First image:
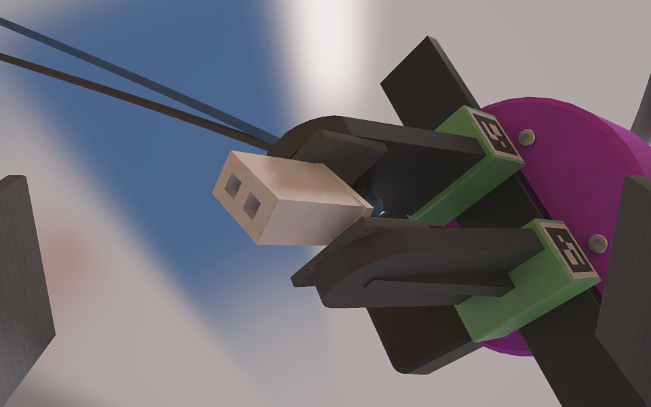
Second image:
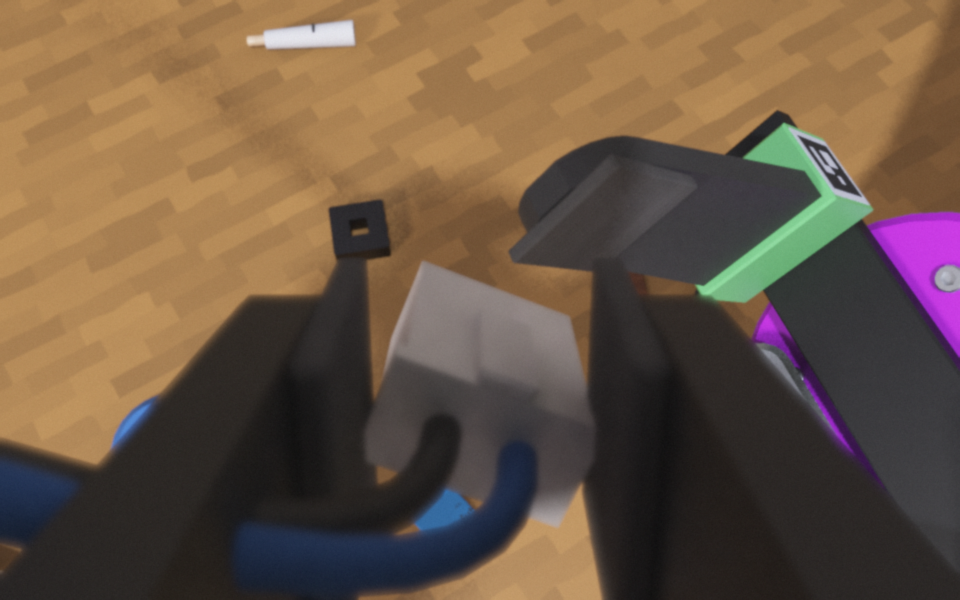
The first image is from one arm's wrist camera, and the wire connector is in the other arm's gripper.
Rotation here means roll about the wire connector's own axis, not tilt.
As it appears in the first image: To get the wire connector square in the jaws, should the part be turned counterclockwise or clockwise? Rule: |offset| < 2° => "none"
Clockwise

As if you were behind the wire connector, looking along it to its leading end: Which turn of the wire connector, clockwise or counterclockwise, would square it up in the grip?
Counterclockwise

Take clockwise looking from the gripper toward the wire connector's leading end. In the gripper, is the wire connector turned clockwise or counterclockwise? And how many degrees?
Clockwise, 22°

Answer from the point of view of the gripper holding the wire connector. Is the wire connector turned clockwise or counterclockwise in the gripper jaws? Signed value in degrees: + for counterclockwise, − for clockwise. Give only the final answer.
-22
